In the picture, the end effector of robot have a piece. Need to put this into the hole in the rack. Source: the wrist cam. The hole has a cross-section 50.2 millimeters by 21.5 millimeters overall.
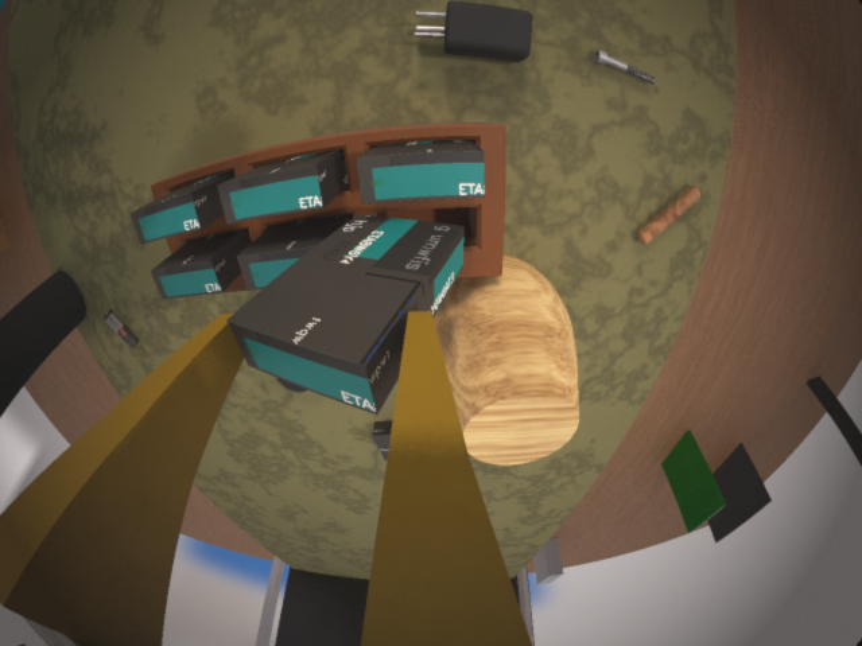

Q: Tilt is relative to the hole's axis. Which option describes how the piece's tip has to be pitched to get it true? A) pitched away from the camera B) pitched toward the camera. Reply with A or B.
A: A
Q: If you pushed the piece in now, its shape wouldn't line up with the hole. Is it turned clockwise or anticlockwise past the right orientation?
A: It's turned clockwise past it.
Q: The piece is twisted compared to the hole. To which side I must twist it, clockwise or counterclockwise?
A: Counterclockwise
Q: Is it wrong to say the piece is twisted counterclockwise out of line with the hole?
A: Yes
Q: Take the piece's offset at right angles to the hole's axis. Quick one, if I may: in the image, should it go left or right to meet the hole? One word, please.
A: right
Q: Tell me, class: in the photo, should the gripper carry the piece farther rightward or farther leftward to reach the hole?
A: It should carry it farther rightward.
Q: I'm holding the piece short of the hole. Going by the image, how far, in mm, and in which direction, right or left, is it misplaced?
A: 8.0 mm, left
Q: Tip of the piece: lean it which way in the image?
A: Left
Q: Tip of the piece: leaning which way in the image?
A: Right
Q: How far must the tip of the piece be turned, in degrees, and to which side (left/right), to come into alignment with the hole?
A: 19 degrees, left
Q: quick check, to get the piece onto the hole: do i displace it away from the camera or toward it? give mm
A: away from the camera, 5.5 mm
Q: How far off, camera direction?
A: 5.5 mm too close to the camera.
